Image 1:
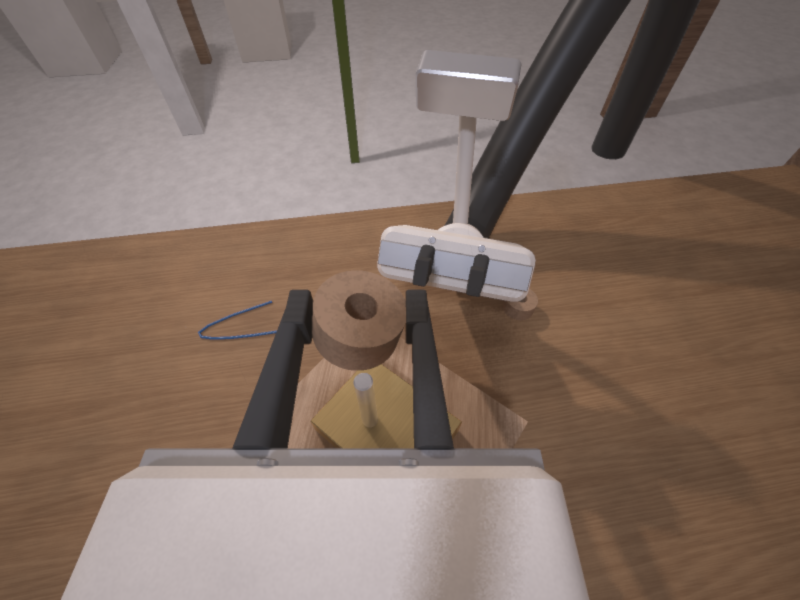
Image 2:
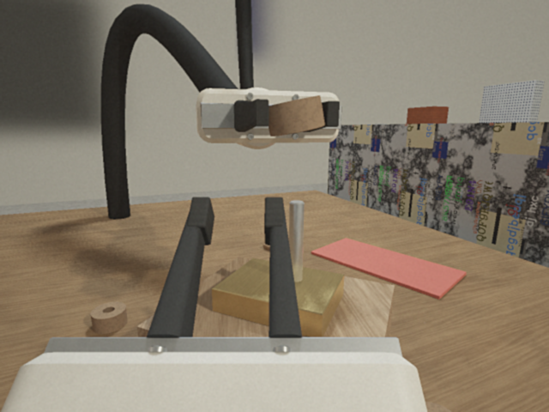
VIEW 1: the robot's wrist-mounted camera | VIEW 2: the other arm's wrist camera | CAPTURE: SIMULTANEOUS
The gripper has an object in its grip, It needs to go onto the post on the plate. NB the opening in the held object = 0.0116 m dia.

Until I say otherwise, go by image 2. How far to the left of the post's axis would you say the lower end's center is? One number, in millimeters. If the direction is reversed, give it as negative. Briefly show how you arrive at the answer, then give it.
Lower end at (297, 130), post at (296, 201)
Gap along the axis ≈ 42.6 mm
Pushed straight on, it lands at (295, 201)
Its miss has a component of 1.0 px left
Scale that way ≈ 1.63 px/mm
Offset = 1.0 / 1.63 = 0.6 mm
So: 0.6
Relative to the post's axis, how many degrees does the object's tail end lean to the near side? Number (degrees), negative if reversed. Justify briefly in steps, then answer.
If it were straight, the object would be seen about 90° from end-on
It's seen about 86° from end-on
Its tail end leans 90 - 86 = 4° to the near side, so its lower end points to the far side
So: 4
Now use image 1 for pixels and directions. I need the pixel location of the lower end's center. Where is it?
(356, 331)
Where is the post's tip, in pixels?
(363, 381)
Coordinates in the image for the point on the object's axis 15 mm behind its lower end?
(360, 309)
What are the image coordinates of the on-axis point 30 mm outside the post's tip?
(357, 348)
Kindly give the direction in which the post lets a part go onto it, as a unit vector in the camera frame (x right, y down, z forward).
[0.00, 0.61, 0.79]
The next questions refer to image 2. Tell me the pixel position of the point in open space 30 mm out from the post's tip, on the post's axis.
(297, 152)
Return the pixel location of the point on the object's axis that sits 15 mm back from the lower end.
(292, 104)
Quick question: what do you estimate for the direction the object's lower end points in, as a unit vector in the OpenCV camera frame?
[0.20, 0.94, 0.27]
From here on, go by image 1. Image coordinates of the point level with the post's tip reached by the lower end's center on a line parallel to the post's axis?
(364, 380)
